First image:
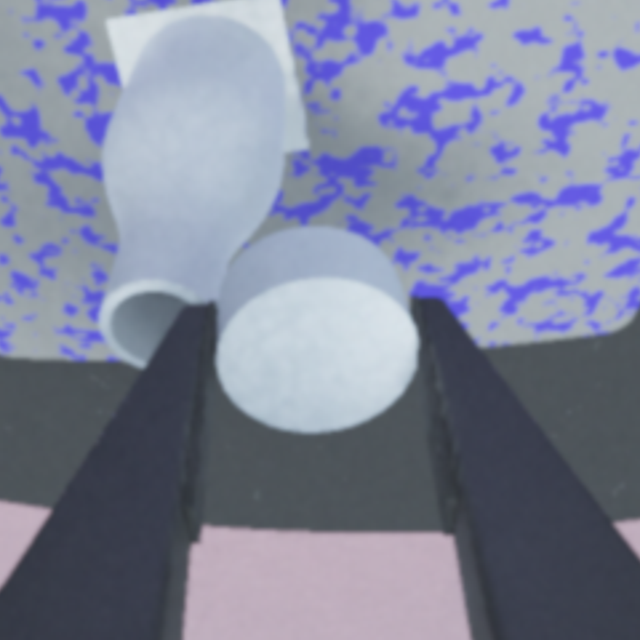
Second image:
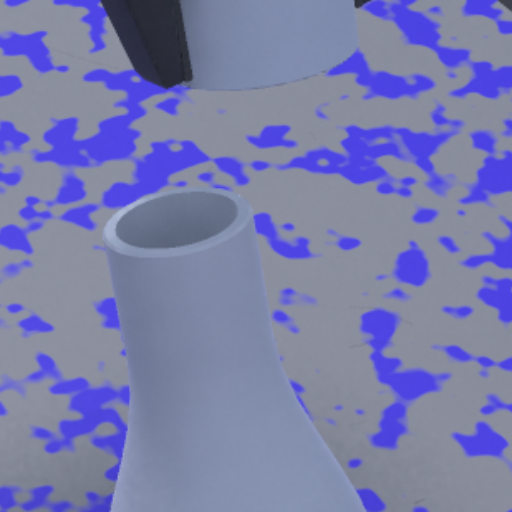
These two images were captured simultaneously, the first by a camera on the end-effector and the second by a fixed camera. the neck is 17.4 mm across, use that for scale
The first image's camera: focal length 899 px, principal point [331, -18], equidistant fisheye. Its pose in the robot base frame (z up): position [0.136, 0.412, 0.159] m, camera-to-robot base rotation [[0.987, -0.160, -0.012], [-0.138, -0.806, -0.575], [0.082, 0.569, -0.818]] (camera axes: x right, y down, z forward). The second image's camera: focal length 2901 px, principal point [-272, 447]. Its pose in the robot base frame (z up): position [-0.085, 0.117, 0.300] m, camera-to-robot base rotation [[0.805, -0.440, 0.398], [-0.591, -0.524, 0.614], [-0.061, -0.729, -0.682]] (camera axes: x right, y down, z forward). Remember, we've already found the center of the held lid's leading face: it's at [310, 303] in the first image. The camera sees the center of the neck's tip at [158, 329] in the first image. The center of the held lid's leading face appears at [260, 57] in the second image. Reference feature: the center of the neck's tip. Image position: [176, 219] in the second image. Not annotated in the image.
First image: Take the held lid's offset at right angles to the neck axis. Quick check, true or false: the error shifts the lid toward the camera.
True

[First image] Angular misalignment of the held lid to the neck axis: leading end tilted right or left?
Left

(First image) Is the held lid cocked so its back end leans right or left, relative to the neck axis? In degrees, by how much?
Right, 3°

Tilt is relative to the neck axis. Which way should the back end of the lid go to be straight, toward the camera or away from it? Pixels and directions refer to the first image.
Away from the camera, by 3°.

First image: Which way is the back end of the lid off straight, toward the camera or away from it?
Toward the camera, by 3°.

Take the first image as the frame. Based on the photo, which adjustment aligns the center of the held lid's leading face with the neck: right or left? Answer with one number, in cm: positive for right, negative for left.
-1.98

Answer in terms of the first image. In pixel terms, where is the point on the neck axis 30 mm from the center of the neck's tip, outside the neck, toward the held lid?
[129, 486]

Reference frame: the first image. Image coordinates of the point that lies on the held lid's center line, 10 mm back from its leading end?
[317, 351]

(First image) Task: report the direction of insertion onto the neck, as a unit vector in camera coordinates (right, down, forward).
[-0.04, -0.30, 0.95]

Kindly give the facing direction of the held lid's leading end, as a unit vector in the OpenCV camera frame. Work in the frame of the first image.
[-0.10, -0.25, 0.96]

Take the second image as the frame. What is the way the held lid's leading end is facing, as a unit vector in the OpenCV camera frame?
[0.20, 0.89, 0.41]

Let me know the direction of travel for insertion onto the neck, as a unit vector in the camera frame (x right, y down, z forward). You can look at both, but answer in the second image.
[0.23, 0.85, 0.47]

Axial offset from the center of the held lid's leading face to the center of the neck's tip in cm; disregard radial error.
0.91 cm

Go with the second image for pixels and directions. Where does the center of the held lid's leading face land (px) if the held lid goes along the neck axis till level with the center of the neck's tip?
[271, 126]

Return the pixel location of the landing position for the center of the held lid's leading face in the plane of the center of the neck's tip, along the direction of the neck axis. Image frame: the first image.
[309, 262]

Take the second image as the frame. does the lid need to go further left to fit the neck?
yes

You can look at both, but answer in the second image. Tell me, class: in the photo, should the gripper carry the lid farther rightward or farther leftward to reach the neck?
It should carry it farther leftward.
